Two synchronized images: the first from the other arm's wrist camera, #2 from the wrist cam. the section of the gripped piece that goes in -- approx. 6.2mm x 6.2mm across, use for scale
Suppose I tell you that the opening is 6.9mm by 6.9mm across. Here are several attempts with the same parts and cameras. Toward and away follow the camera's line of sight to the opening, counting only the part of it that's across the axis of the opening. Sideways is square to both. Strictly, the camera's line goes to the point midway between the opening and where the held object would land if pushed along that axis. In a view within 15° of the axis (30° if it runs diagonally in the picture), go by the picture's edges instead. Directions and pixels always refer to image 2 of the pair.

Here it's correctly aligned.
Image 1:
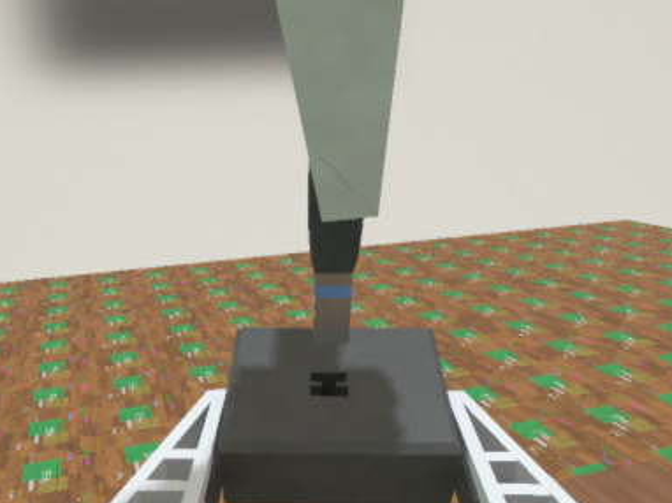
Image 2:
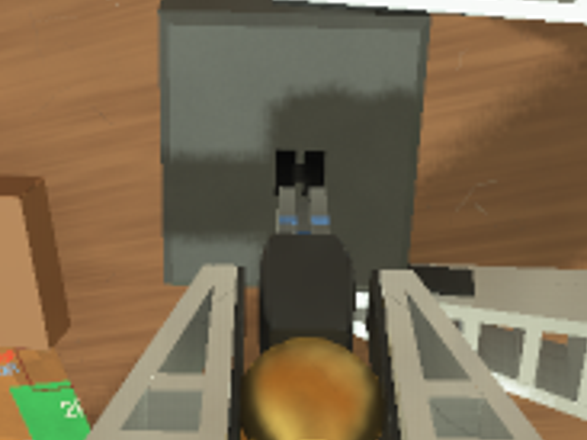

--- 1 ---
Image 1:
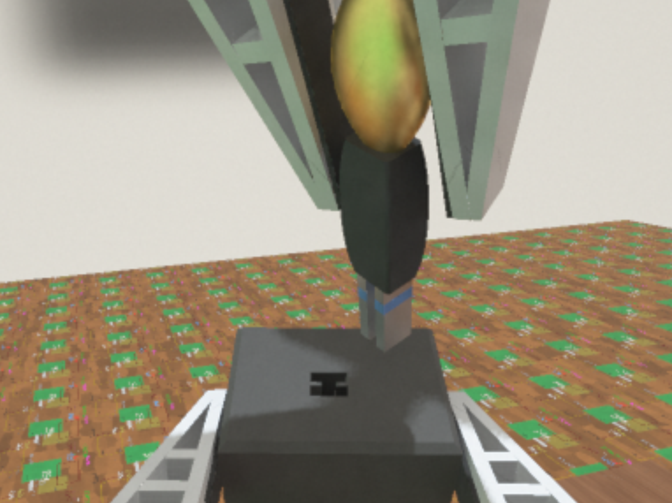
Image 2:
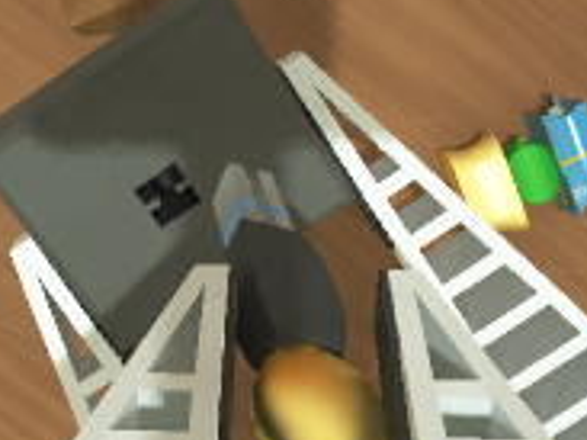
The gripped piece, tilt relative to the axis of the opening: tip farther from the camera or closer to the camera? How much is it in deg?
closer, 13°
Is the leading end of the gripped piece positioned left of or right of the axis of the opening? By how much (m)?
right, 0.0097 m
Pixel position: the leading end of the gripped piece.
[241, 186]

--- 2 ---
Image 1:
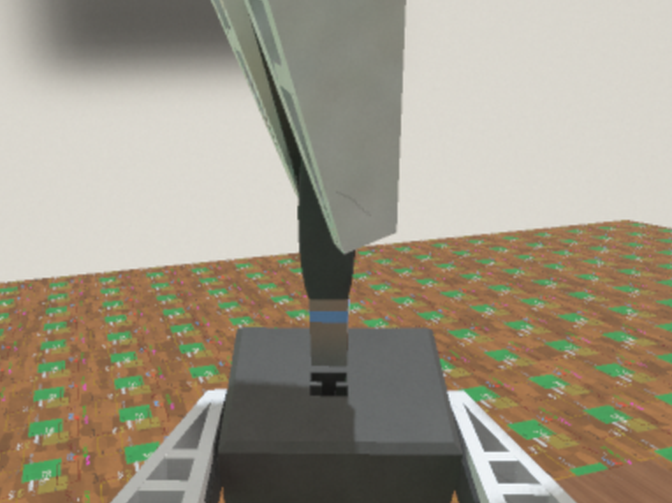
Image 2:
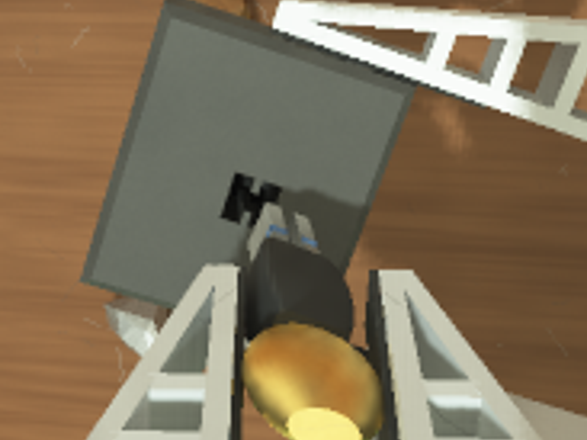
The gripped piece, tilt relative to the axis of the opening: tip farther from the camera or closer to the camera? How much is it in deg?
closer, 2°
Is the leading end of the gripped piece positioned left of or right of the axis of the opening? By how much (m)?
right, 0.0030 m
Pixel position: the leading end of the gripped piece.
[278, 229]

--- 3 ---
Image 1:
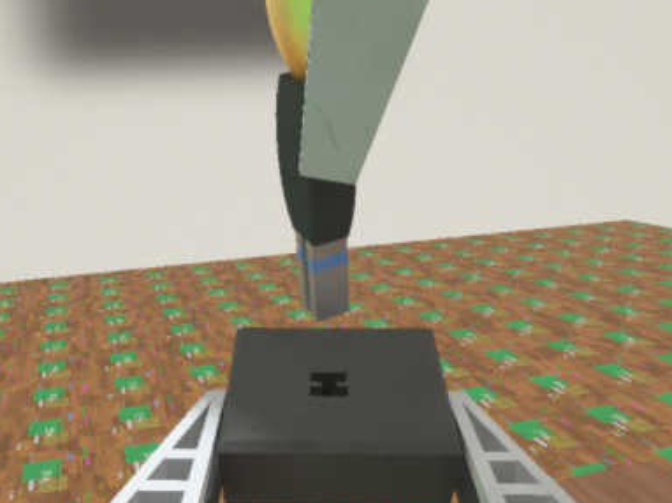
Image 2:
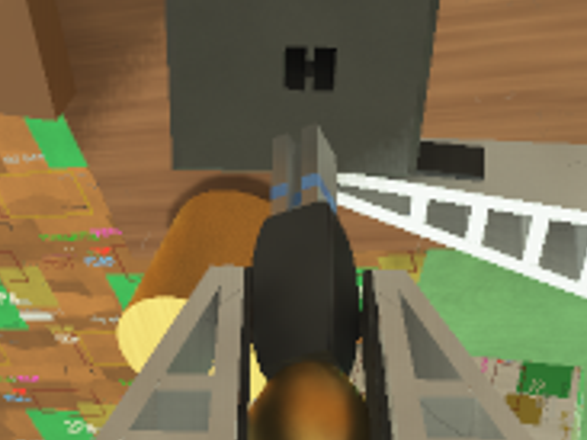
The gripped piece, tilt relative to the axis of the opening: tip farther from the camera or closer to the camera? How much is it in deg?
closer, 4°
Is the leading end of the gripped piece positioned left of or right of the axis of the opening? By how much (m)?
left, 0.0010 m
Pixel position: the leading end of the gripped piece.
[304, 146]

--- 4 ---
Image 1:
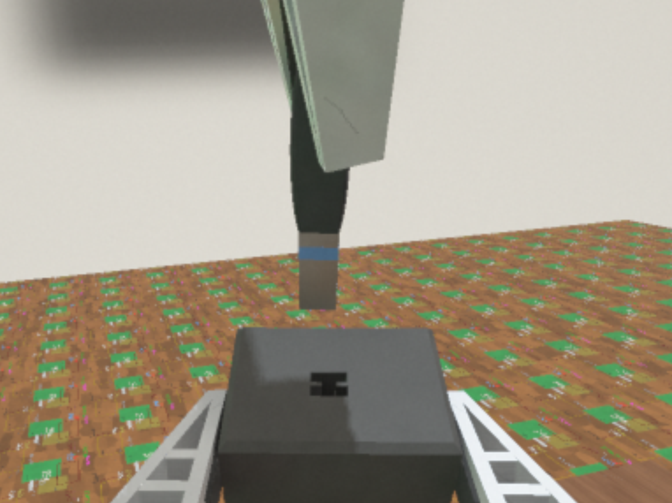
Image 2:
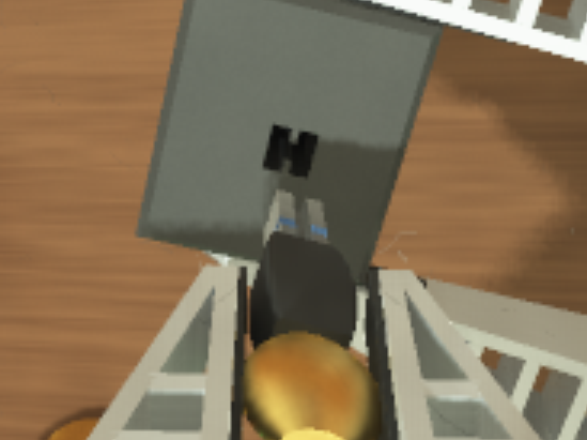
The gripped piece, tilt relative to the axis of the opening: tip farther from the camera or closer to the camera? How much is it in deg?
0°
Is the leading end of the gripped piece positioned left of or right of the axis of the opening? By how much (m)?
left, 0.0003 m
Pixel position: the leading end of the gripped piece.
[292, 215]

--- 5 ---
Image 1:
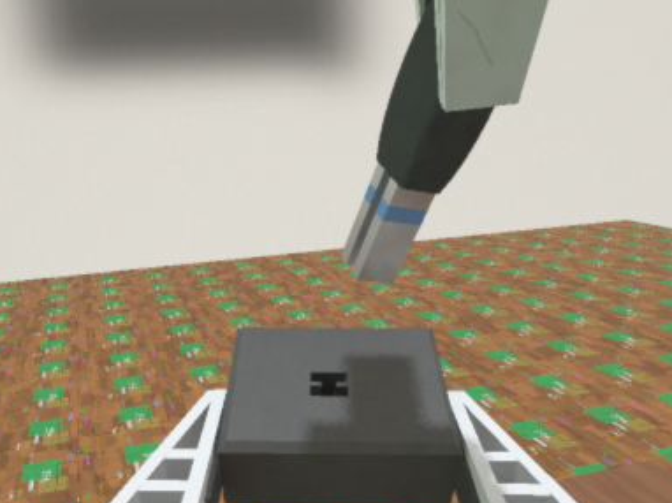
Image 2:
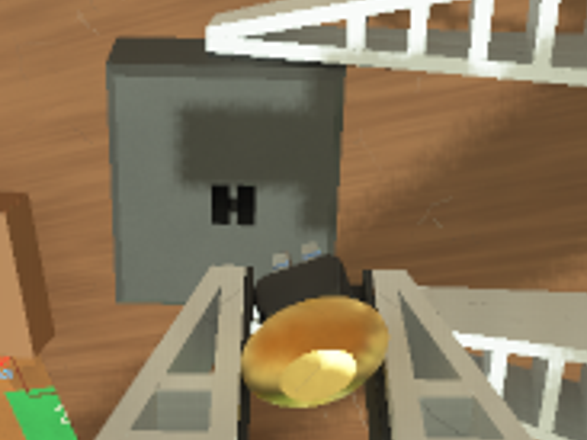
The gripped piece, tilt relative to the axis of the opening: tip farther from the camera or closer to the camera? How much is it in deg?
farther, 18°
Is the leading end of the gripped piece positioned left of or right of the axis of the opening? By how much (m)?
right, 0.0102 m
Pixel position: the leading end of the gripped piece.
[301, 268]
